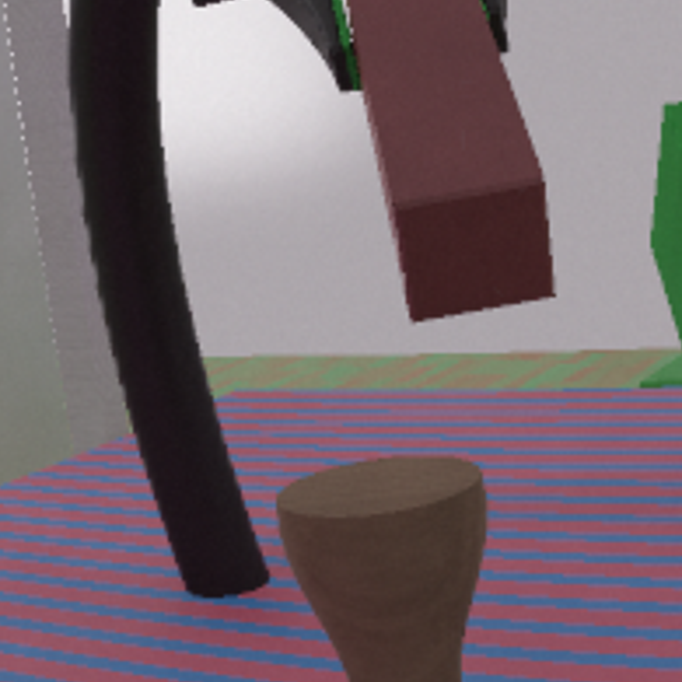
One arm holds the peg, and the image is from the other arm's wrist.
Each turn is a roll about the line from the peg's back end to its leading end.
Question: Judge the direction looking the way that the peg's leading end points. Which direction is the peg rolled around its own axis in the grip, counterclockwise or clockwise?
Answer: Counterclockwise
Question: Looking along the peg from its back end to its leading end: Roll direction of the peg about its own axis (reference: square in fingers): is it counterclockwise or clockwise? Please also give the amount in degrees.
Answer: Counterclockwise, 4°
